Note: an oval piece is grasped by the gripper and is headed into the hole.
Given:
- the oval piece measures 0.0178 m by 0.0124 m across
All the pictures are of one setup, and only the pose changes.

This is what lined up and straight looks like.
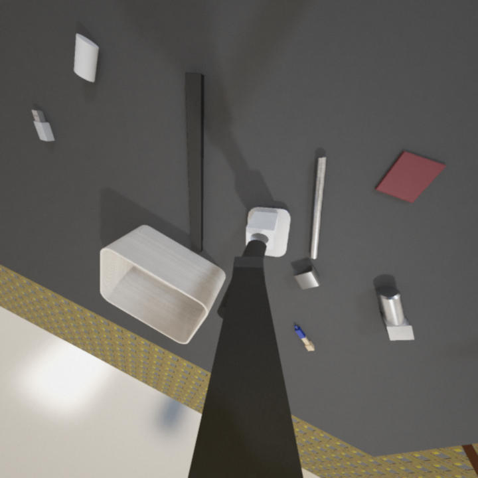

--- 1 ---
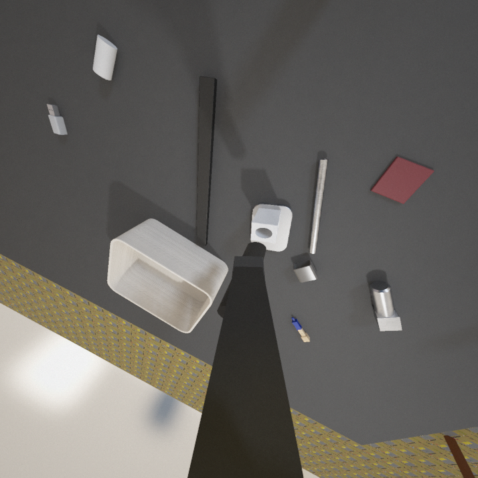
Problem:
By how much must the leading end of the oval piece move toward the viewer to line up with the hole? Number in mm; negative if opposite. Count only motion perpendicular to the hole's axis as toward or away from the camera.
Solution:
0.5
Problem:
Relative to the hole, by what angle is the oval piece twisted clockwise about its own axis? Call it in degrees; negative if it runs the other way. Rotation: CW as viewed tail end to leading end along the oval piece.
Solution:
-2
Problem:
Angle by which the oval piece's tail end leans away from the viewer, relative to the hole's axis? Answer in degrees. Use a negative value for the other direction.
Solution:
-2

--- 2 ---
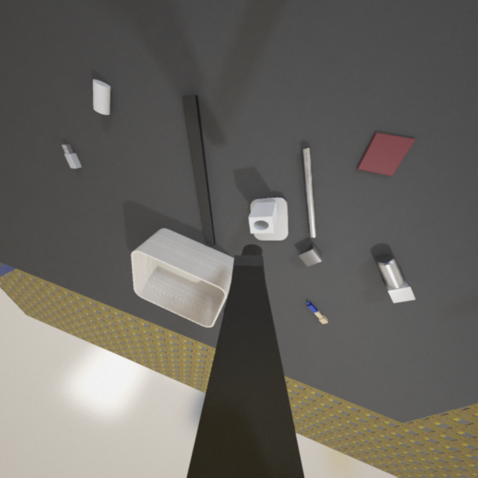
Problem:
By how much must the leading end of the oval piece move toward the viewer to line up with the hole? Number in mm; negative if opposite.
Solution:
0.0
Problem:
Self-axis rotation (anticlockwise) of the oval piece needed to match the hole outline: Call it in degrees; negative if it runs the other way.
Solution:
7
